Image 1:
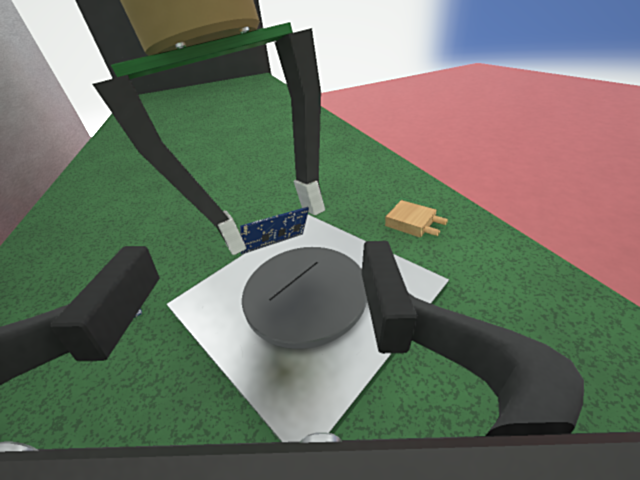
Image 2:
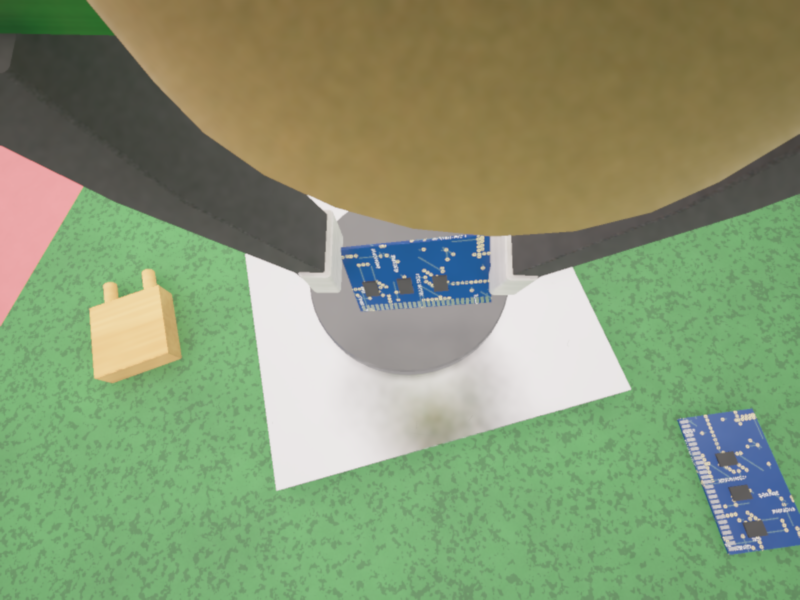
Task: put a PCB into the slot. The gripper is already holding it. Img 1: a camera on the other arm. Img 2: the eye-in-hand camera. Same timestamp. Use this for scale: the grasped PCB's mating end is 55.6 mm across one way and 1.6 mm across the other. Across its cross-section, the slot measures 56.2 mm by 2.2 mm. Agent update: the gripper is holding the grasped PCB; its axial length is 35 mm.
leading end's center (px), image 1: [273, 243]
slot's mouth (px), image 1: [294, 279]
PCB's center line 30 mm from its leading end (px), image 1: [276, 220]
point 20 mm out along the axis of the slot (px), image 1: [291, 262]
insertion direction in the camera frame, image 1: [0.10, 0.78, 0.62]
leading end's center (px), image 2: [424, 306]
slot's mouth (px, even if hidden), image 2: [413, 292]
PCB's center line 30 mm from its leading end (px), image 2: [413, 252]
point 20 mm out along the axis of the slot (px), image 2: [412, 275]
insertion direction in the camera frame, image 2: [0.06, 0.37, 0.93]
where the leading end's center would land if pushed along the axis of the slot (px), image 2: [424, 328]
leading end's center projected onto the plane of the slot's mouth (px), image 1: [279, 269]
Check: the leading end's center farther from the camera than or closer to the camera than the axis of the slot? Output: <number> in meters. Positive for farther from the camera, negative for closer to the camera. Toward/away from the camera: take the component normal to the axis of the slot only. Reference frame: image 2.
-0.019
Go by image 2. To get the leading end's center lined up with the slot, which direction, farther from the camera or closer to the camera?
farther
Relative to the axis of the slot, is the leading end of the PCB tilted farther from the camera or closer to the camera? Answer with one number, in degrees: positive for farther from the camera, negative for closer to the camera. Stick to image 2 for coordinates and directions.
-21
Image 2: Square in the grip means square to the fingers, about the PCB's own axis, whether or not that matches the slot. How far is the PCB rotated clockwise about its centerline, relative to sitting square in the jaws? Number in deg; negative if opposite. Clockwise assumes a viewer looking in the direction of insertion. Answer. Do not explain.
3
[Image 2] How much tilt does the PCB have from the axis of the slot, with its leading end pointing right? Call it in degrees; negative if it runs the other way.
6
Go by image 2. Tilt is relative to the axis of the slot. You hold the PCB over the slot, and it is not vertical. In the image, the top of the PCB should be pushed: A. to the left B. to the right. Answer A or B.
B
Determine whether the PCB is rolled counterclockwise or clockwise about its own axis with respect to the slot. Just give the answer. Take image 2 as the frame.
clockwise
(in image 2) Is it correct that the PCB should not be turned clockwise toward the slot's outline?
Yes
